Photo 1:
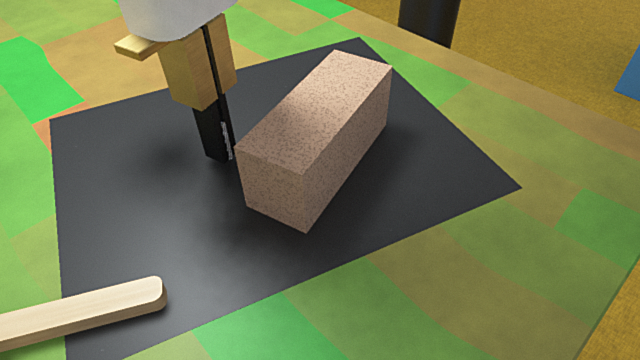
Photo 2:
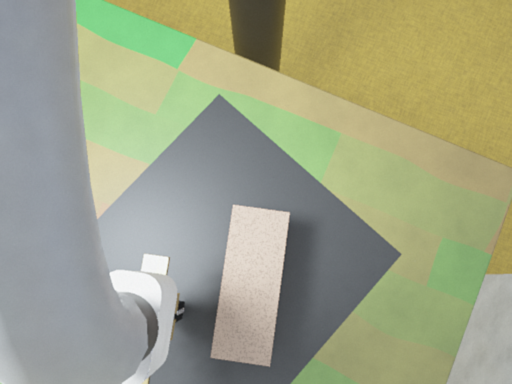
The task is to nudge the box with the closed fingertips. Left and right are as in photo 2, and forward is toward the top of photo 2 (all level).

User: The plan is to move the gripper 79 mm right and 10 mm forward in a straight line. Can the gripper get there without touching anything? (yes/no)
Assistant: no
